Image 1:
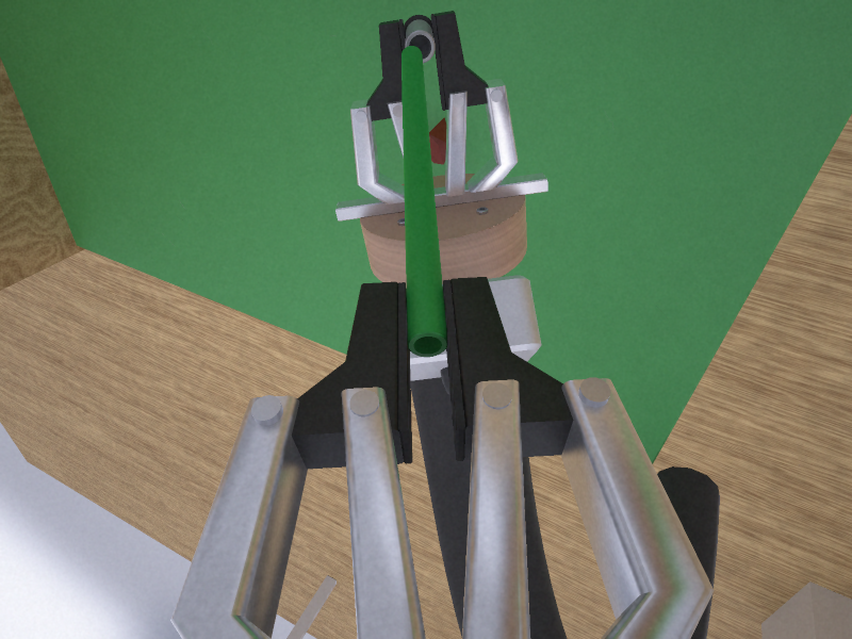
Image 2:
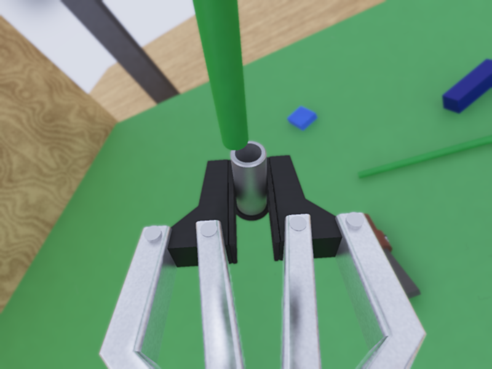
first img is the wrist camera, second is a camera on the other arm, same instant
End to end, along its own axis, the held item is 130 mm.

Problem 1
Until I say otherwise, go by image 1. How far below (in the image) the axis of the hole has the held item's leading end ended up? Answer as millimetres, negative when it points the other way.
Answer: 1.8
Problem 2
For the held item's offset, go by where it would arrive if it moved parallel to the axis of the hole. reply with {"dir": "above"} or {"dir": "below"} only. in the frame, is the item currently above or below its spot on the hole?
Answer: {"dir": "below"}
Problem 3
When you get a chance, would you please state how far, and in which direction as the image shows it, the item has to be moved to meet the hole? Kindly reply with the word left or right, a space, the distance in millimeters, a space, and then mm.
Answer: right 3.1 mm
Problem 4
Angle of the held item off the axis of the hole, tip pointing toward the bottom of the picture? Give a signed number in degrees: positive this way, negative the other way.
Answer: -10.7
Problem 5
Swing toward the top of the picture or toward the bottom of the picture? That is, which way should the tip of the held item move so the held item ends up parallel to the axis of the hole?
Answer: Down
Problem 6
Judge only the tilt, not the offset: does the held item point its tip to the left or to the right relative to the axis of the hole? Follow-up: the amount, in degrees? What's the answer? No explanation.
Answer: Left, 0.9 deg
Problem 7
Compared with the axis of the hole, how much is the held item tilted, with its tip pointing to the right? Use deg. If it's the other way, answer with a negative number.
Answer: -0.9
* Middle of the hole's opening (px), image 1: (420, 47)
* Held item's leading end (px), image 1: (411, 56)
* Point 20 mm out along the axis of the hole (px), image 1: (421, 58)
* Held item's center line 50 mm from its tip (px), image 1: (415, 127)
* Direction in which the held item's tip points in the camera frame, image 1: [-0.04, -0.74, 0.67]
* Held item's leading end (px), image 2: (235, 139)
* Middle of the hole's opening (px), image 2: (248, 152)
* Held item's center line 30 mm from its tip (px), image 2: (221, 44)
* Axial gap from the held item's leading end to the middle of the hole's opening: 6.9 mm
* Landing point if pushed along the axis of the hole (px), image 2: (237, 156)
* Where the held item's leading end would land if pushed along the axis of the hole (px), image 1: (411, 52)
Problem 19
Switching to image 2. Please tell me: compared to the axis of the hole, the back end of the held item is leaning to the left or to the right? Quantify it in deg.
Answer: Left, 0.8 deg
